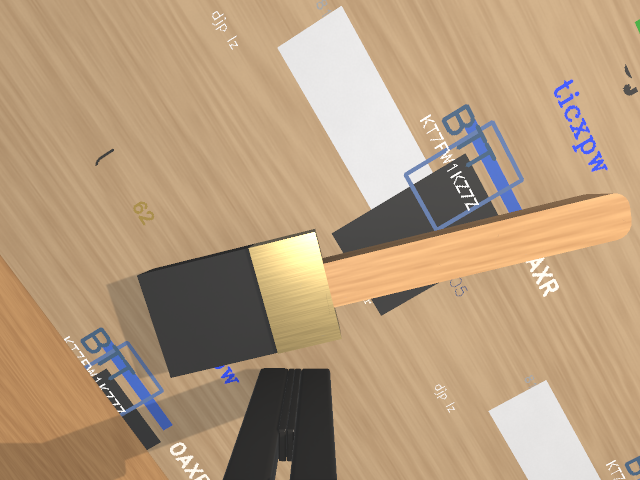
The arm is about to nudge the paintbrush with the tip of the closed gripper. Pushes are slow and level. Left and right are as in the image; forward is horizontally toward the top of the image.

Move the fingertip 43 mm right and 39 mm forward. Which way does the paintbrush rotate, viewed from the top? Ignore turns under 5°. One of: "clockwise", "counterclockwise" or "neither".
neither

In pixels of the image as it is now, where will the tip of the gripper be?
(398, 291)

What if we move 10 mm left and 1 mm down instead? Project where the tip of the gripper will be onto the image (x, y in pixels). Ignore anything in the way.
(272, 378)

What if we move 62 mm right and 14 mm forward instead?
(441, 348)

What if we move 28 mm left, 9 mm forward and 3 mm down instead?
(231, 356)
